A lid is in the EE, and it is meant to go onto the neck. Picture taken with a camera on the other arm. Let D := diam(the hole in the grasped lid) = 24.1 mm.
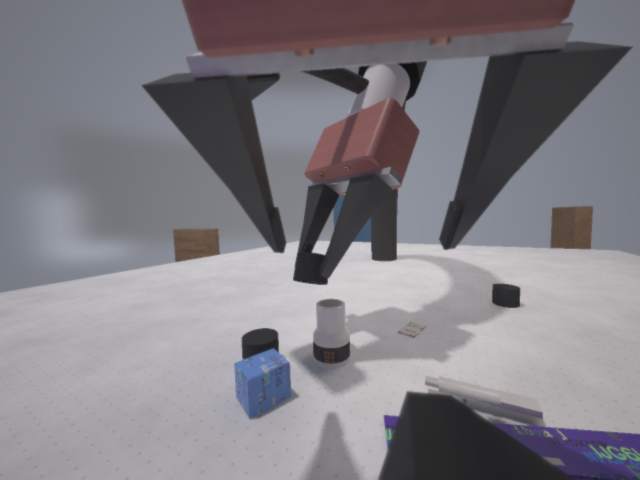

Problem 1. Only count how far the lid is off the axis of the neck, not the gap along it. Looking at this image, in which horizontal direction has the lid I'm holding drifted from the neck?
To the left.
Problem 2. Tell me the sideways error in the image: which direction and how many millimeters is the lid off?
Left, 15.5 mm
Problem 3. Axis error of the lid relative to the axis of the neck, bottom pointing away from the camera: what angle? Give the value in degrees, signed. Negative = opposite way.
-20
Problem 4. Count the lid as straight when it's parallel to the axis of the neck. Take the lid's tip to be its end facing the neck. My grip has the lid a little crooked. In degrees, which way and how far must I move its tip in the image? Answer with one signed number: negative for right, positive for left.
-9°
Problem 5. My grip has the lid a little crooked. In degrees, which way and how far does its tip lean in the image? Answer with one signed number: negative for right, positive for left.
9°
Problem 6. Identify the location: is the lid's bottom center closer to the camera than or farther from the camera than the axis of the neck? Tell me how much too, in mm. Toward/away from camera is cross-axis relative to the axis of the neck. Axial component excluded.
Unclear from this view: somewhere between 0.0 mm and 10.0 mm farther. A closer look or another angle would help.
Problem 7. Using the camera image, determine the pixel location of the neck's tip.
(330, 303)
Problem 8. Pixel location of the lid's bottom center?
(310, 282)
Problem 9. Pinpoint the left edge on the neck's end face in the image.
(316, 303)
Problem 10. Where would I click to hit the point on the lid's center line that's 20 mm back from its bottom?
(313, 257)
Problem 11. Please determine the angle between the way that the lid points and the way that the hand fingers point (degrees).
14°
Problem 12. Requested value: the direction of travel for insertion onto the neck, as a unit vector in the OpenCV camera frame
[0.03, 1.00, 0.08]
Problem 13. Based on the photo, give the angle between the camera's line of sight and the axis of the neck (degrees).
71°
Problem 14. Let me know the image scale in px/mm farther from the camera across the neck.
0.4
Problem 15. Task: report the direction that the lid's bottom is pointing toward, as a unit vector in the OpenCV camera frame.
[-0.12, 0.96, -0.27]
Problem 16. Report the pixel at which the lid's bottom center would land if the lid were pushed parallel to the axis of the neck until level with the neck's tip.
(310, 301)
